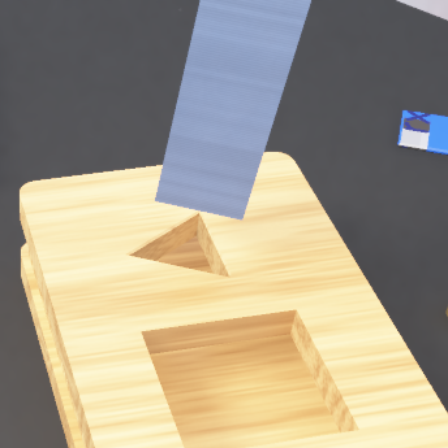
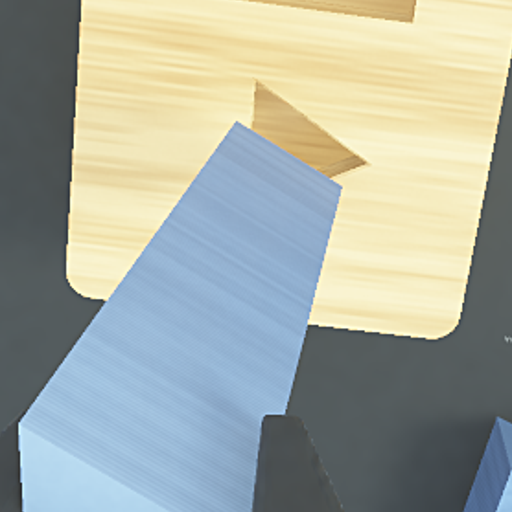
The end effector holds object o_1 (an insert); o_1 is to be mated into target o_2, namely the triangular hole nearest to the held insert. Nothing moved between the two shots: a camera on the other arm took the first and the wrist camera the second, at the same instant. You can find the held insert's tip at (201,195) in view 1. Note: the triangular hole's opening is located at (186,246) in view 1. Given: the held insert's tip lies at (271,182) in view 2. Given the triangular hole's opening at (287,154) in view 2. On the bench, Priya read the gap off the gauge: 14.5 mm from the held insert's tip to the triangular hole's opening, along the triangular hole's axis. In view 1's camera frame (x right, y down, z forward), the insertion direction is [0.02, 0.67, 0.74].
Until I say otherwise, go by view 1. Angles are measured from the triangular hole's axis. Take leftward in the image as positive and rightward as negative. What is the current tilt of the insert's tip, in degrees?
6°
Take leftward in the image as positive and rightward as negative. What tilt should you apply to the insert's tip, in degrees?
-6°
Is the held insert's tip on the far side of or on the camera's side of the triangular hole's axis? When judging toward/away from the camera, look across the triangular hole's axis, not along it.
far side
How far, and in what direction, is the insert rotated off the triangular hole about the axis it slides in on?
6 degrees counterclockwise
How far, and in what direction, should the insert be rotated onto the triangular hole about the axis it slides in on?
6 degrees clockwise
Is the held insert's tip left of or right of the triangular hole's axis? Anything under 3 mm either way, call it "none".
none
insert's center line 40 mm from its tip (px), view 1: (244,34)
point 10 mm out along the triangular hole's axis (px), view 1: (190,212)
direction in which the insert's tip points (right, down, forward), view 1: [-0.08, 0.65, 0.75]
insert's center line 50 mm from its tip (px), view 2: (211,308)
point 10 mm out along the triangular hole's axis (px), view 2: (285,173)
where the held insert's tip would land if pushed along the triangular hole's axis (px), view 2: (275,153)
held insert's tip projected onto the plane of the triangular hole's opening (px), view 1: (194,244)
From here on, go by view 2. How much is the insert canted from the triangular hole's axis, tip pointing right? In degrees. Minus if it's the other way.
5
